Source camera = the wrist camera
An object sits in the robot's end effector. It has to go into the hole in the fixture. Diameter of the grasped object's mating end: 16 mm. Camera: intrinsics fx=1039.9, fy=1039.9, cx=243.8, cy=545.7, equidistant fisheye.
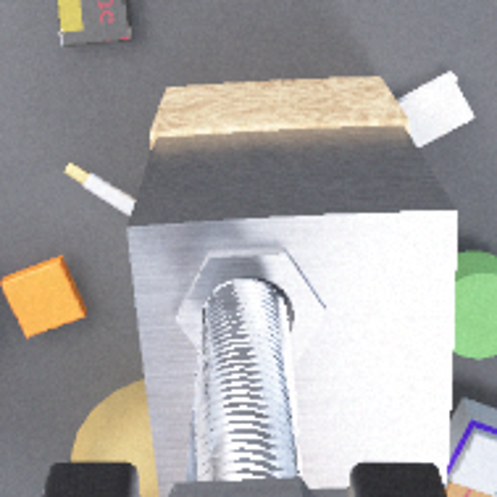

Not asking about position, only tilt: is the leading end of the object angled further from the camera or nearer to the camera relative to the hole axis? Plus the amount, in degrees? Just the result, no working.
0°

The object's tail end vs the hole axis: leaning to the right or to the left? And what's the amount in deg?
0°

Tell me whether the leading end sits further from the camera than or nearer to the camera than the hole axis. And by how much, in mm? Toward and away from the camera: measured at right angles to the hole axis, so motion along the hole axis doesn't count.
3.1 mm nearer

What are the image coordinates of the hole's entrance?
(251, 316)

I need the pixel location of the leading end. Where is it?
(244, 316)

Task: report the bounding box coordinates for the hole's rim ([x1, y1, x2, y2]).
[208, 277, 294, 355]

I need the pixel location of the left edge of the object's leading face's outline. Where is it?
(204, 316)

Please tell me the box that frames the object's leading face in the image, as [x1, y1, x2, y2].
[204, 280, 283, 351]

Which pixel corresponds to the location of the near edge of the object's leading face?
(243, 279)

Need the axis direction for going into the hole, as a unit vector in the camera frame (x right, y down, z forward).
[0.00, -0.59, 0.81]

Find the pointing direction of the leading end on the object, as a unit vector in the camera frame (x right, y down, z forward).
[0.00, -0.59, 0.81]

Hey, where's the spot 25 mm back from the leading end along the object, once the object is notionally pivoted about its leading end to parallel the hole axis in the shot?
(244, 377)

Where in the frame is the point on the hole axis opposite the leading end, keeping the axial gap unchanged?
(251, 331)

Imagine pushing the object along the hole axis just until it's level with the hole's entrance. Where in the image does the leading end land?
(244, 302)
